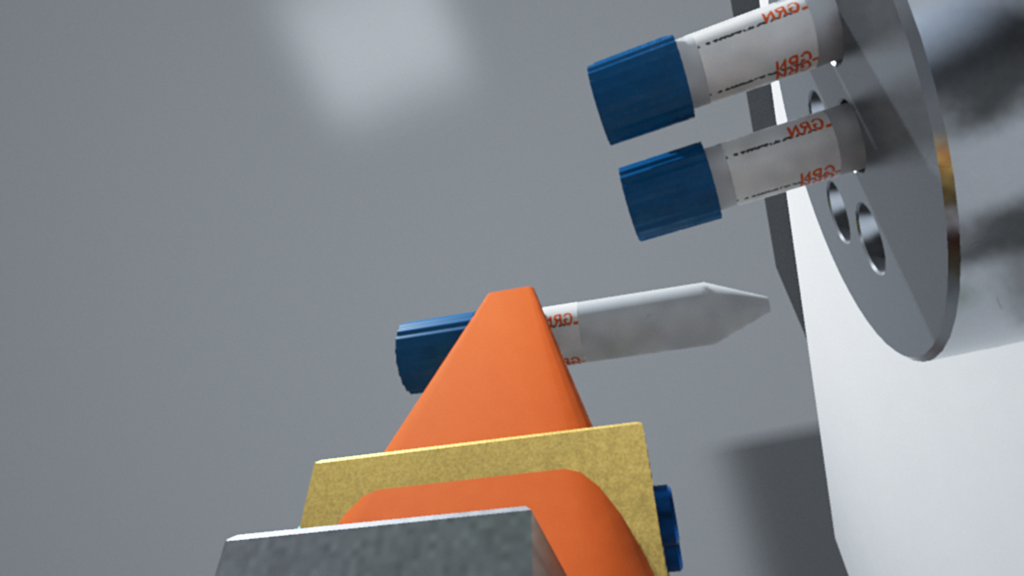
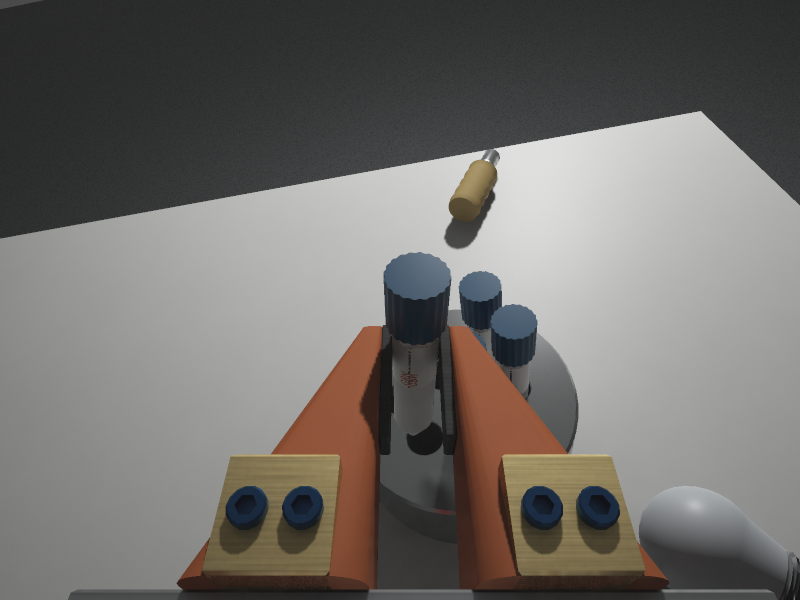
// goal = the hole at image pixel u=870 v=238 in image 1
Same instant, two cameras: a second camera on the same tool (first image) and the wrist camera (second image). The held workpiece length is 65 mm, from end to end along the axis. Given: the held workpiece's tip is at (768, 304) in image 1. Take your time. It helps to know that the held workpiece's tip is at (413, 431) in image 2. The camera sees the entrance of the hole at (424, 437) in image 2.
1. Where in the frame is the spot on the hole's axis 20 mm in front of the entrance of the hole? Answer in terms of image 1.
(748, 270)

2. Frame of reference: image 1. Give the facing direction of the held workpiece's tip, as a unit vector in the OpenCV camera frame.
[0.97, -0.16, -0.18]

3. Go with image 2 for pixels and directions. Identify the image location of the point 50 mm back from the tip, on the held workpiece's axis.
(416, 323)

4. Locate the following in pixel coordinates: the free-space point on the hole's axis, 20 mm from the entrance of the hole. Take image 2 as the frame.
(416, 407)

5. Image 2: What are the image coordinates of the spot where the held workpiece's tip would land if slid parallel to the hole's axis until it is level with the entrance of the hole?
(421, 458)

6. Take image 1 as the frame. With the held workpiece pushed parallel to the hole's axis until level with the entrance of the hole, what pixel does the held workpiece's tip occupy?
(887, 275)

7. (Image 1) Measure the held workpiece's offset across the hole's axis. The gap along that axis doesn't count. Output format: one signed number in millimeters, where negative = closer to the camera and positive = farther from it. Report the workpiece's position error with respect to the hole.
-3.4

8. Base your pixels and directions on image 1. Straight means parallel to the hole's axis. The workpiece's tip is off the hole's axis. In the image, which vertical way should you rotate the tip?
Up

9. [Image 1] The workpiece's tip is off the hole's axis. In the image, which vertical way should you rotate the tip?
Up

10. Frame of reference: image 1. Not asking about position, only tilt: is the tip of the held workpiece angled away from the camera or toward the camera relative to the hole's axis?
Away

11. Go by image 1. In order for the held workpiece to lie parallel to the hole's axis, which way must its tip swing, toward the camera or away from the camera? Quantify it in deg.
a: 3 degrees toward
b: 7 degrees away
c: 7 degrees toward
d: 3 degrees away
c
